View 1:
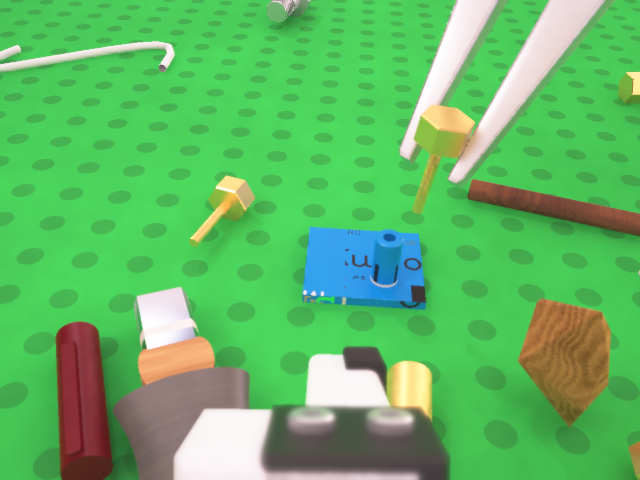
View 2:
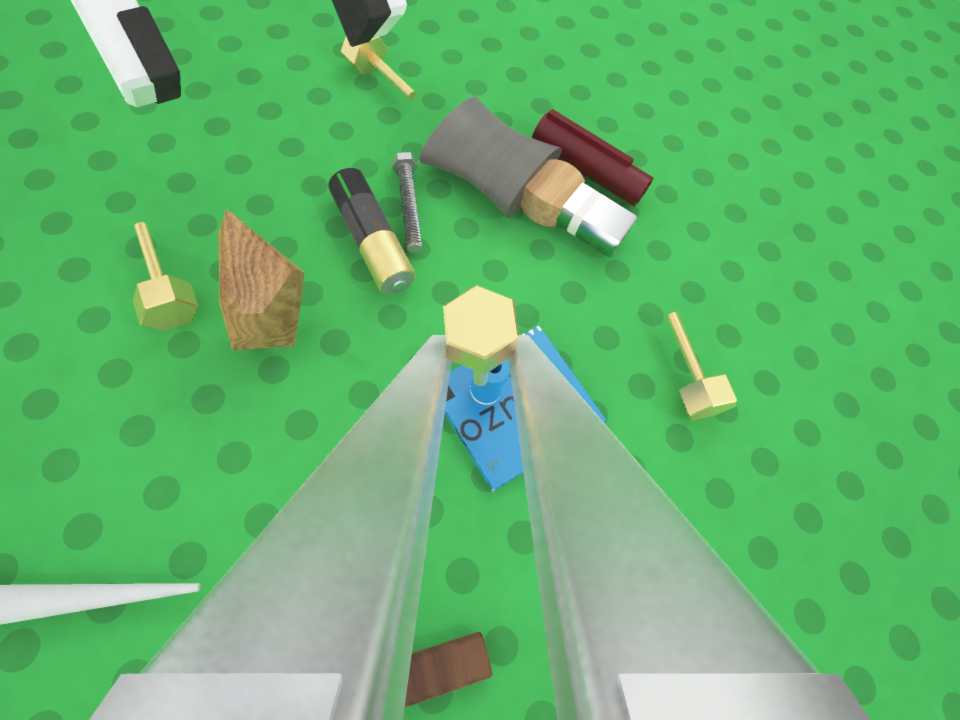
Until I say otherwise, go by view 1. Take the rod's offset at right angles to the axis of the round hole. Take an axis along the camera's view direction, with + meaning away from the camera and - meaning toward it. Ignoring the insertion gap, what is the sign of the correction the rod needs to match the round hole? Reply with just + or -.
-
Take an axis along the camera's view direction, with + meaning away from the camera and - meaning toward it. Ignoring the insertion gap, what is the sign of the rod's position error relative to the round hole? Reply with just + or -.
+
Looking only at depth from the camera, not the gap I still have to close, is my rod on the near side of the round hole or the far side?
It's on the far side.
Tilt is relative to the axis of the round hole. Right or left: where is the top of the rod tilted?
right
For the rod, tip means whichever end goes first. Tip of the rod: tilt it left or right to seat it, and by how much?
Right by 8°
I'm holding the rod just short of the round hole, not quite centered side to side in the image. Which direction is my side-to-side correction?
Leftward.
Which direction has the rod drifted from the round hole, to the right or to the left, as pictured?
It has drifted to the right.
